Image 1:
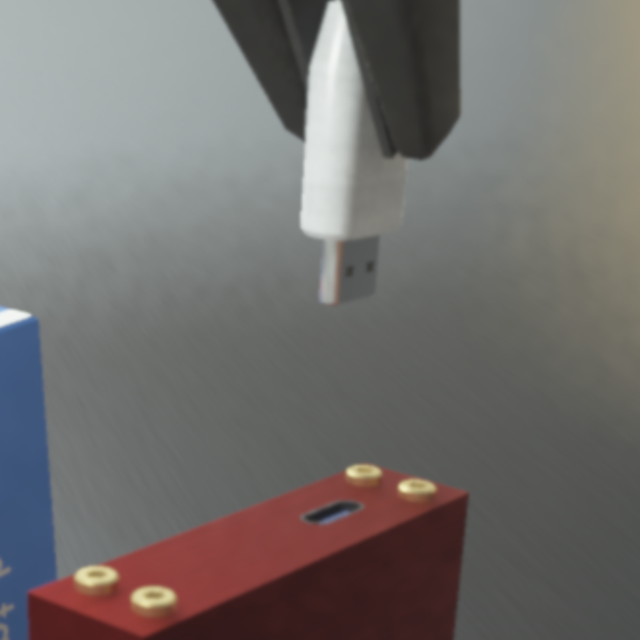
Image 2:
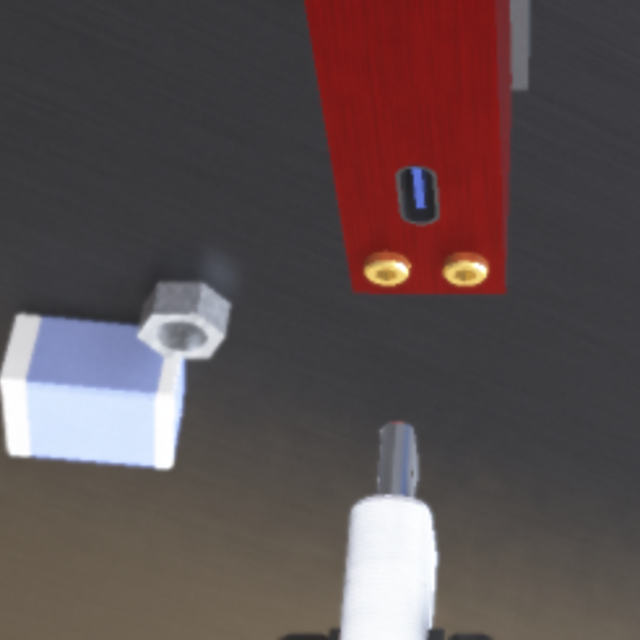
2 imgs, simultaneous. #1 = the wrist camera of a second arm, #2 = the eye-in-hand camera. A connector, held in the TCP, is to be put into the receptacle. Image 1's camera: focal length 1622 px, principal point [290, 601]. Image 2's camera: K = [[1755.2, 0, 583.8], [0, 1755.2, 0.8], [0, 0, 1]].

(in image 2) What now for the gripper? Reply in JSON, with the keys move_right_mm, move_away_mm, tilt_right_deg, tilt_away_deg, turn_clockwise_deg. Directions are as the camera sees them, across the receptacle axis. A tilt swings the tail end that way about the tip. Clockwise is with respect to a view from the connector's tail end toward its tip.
{"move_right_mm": 0.1, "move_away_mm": 0.1, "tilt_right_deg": 0, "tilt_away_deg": 0, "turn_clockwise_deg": 0}

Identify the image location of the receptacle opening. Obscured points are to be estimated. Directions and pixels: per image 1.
[332, 512]

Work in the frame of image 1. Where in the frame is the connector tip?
[347, 299]

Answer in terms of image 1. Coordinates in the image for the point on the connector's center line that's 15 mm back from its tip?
[357, 149]

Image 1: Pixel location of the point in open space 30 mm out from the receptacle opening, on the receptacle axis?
[352, 234]

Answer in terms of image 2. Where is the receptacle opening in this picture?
[418, 195]

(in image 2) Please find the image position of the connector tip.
[400, 443]

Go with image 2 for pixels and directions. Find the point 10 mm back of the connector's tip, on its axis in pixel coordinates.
[391, 567]

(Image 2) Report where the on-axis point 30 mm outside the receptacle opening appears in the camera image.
[395, 524]

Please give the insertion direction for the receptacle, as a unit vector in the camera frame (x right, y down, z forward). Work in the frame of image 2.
[0.00, -0.77, 0.64]

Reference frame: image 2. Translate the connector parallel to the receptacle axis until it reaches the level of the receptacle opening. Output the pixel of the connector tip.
[417, 194]

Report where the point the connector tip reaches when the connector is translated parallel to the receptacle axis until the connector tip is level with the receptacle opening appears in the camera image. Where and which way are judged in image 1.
[332, 512]

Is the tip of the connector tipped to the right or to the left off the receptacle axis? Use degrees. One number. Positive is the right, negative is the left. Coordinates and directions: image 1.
0.1
